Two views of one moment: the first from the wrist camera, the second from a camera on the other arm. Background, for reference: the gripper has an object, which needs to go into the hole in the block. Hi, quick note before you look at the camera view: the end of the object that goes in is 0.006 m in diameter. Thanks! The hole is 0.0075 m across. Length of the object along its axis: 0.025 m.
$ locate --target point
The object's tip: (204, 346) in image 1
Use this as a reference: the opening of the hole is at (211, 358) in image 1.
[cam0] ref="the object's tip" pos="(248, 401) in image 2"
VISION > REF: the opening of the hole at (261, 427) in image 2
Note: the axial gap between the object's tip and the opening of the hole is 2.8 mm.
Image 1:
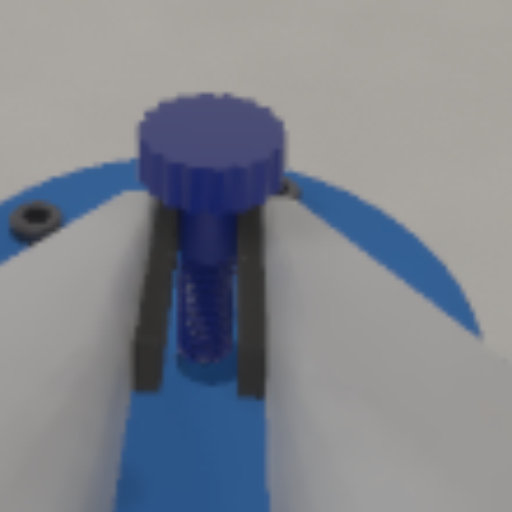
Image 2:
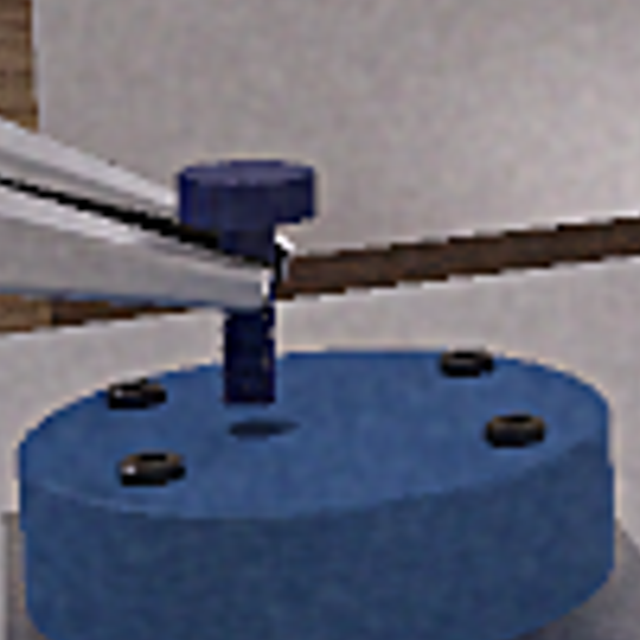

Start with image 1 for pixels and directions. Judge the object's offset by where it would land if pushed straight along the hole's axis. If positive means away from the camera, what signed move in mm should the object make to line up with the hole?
+1.4 mm

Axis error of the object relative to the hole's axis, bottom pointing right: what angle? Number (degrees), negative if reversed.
0

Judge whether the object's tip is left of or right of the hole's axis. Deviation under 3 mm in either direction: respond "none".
none

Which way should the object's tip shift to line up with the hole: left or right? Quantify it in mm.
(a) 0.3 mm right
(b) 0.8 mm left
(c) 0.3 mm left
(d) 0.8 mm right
d

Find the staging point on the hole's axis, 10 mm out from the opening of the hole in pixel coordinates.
(214, 279)

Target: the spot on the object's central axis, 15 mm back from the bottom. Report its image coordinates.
(208, 219)

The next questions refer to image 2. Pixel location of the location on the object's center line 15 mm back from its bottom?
(247, 264)

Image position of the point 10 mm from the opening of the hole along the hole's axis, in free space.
(257, 337)

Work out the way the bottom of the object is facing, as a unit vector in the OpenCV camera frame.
[-0.02, 0.99, 0.14]

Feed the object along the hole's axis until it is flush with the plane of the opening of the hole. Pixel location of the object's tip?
(250, 426)

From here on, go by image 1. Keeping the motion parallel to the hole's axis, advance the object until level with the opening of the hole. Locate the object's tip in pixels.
(203, 367)

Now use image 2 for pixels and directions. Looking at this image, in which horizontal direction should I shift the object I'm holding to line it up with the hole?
To the right.

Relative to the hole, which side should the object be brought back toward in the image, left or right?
Right
